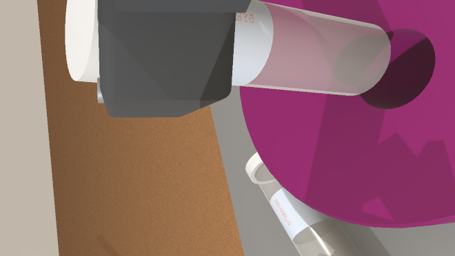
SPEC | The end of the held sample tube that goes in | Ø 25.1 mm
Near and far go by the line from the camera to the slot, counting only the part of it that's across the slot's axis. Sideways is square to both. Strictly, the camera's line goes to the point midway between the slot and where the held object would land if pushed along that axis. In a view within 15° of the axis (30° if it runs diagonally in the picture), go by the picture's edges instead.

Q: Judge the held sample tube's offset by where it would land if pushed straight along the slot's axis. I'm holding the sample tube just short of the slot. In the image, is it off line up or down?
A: up
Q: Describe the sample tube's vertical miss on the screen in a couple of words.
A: Too far up
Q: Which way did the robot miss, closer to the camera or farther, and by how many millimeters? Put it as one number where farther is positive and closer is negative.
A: +11.7 mm
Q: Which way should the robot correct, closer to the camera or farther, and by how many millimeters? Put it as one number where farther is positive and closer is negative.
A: -11.7 mm
